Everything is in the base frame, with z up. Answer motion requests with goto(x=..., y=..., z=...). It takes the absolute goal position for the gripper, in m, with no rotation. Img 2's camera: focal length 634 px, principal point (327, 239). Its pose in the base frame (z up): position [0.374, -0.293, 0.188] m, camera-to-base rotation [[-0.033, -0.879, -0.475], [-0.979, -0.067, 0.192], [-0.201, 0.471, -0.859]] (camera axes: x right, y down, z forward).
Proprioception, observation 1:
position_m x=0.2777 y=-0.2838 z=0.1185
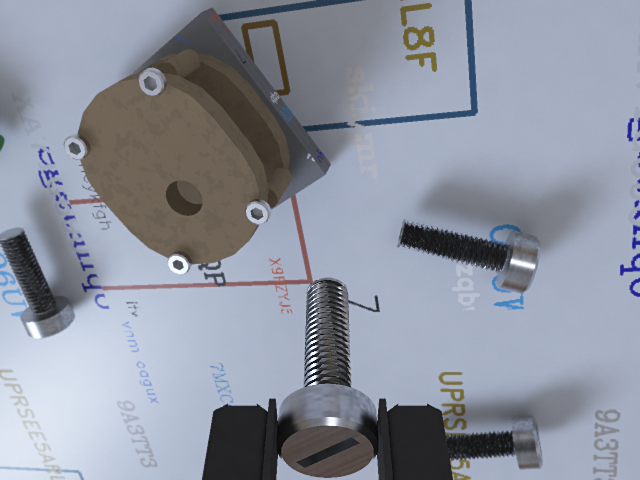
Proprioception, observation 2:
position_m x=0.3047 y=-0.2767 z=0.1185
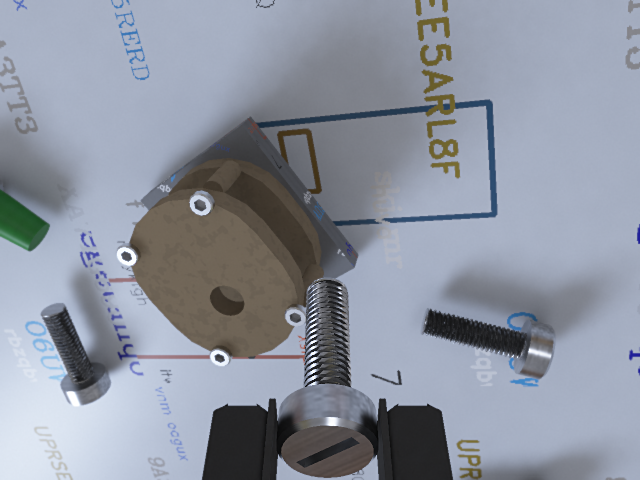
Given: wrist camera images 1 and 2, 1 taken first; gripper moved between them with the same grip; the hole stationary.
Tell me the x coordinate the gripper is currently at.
0.3047 m
